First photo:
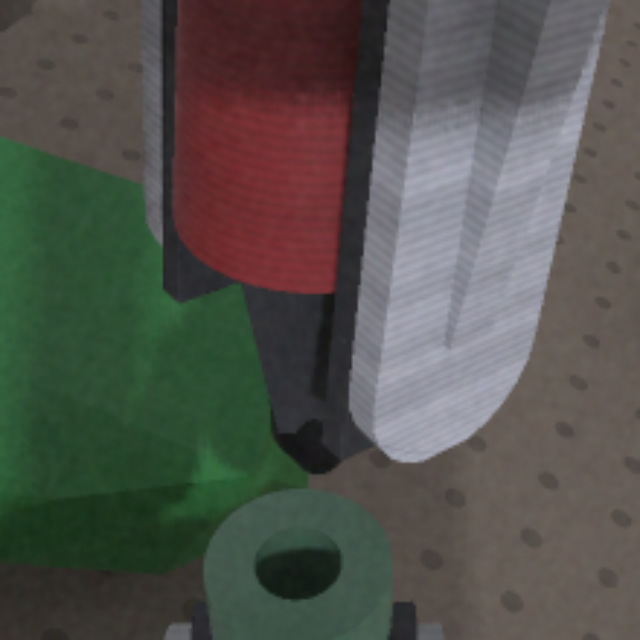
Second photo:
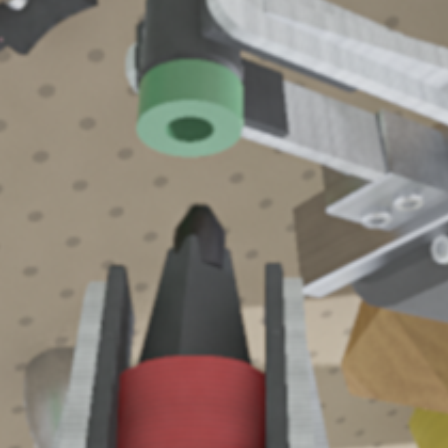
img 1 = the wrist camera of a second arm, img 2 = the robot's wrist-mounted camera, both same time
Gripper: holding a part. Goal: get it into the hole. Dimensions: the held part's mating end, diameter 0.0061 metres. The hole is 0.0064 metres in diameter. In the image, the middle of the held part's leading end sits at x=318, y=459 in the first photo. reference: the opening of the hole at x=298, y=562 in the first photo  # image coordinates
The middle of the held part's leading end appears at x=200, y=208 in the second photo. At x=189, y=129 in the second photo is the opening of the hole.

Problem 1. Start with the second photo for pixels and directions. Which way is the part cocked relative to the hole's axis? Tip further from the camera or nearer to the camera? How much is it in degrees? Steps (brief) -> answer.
If it were straight, the part would be seen about 63° from end-on
It's seen about 61° from end-on
Its tail end leans 63 - 61 = 2° nearer to the camera, so its tip points further from the camera
=> further, 2°
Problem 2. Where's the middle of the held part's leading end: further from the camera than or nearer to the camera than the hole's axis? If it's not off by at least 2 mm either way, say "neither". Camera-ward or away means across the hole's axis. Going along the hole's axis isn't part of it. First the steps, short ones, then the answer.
The second photo: tip at x=200, y=208, hole at x=189, y=129
The first photo: tip at x=318, y=459, hole at x=298, y=562
Let g be the gap along the axis, d the offset away from the second photo's camera, and s the offset to the right in the second photo
s ≈ 1.5 mm
In the second photo it looks 9.4 mm out along the axis: 0.85 g + 0.53 d = 9.4
In the first photo it looks 1.8 mm across the axis (right is positive): -0.87 d + 0.49 s = 1.8
Solving: g = 11.8 mm, d = -1.2 mm
=> neither
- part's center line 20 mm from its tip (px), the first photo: x=317, y=211
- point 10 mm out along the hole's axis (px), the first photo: x=292, y=470
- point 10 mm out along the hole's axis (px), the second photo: x=188, y=200
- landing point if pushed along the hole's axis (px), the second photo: x=201, y=124
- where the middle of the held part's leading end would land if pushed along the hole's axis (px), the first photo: x=323, y=569
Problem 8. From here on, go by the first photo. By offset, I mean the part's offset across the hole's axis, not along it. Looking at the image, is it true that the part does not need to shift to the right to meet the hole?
Yes
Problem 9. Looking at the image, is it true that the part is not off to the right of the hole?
No
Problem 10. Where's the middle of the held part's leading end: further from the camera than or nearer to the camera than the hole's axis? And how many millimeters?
nearer, 0.7 mm
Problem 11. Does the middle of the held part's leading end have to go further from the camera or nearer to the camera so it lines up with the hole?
further
